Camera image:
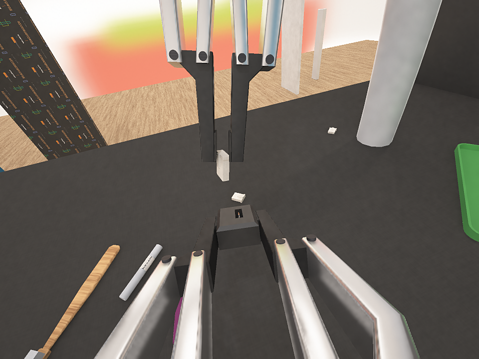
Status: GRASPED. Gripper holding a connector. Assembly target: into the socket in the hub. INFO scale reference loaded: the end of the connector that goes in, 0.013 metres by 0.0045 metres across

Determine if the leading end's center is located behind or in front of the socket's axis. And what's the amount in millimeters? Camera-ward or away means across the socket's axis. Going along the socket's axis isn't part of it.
5.7 mm behind
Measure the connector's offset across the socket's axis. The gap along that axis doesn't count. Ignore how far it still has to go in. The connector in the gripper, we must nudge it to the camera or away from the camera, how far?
To the camera, 5.7 mm.
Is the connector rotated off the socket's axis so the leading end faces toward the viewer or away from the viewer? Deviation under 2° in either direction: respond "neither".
away
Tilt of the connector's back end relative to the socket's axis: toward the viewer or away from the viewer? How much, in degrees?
9° toward
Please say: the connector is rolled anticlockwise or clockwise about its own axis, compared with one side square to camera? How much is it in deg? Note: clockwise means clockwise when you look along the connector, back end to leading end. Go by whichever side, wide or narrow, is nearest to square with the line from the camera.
19° anticlockwise
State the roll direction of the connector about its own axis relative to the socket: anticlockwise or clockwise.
anticlockwise
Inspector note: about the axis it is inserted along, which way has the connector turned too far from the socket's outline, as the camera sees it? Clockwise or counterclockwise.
counterclockwise
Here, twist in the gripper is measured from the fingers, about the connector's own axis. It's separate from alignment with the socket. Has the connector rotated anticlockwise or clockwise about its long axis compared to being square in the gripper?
anticlockwise
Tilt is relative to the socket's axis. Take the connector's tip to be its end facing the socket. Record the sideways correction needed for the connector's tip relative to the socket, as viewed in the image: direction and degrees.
Right, 8°
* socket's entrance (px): (238, 213)
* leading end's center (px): (222, 177)
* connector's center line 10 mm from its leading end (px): (222, 164)
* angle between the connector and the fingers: 5°
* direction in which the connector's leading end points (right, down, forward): [-0.03, 0.90, 0.43]
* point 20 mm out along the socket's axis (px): (235, 186)
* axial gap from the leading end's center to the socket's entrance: 26.3 mm
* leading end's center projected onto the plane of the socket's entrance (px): (227, 211)
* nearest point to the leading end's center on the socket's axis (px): (234, 178)
